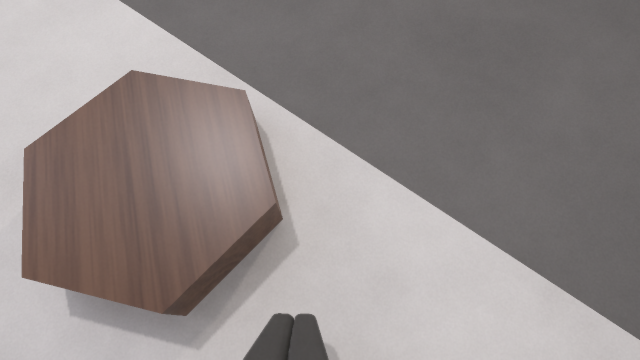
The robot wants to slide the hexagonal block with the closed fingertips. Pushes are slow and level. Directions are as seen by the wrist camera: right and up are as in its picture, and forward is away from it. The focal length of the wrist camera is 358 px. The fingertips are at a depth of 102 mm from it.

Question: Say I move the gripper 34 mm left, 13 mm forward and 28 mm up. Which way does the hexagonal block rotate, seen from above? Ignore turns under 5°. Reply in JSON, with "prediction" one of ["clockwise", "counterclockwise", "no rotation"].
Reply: {"prediction": "no rotation"}
